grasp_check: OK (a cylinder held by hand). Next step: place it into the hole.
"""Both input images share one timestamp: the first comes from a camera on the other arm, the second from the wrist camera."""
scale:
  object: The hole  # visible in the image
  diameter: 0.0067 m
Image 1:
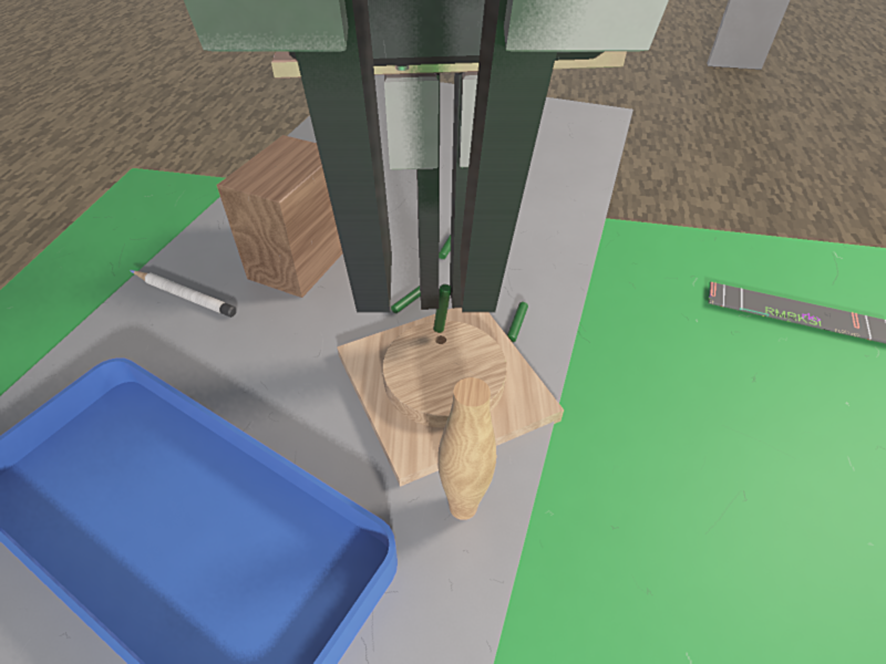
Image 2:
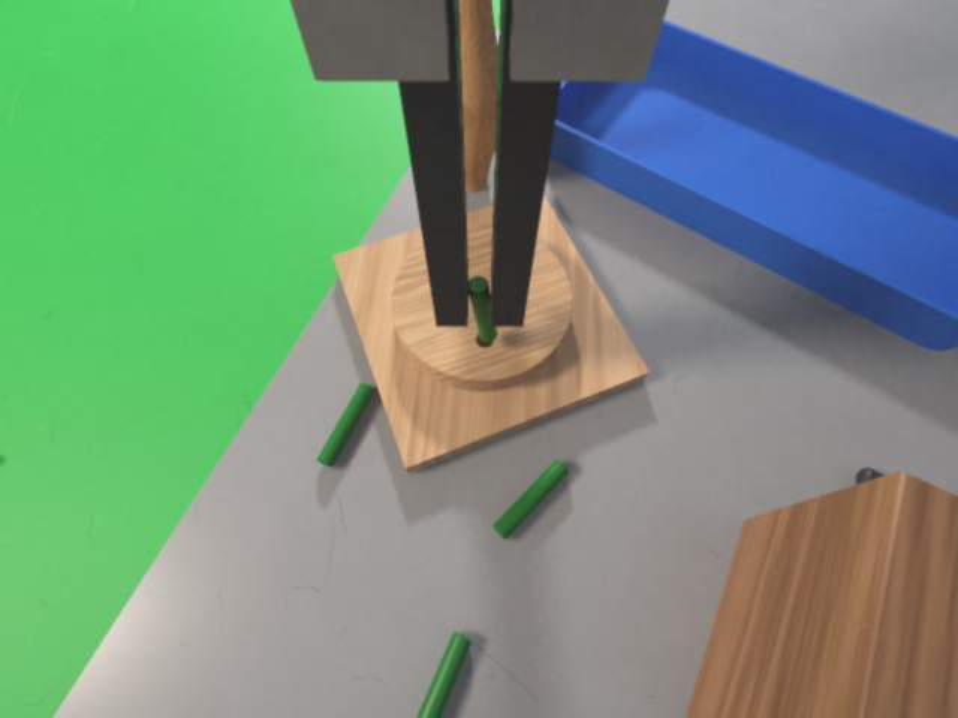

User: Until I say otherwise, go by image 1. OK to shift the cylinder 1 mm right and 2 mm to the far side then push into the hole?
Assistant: Not yet. That move goes the wrong way. Tilt the cylinder's top 7° left, pivoting on its lower end. Move the cylinder 1 mm right and 2 mm to the near side. Then push it straight in.
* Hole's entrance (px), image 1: (440, 339)
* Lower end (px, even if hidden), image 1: (438, 329)
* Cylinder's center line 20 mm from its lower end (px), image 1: (443, 303)
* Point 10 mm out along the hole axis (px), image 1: (440, 327)
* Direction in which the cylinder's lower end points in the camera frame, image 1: [-0.10, 0.68, 0.72]
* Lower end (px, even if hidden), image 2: (488, 334)
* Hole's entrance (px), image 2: (485, 339)
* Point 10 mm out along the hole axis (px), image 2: (485, 326)
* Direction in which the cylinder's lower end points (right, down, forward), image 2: [0.11, 0.44, 0.89]
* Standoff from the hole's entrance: 7 mm
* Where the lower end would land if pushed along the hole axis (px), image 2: (488, 343)
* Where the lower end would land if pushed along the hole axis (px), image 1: (438, 337)
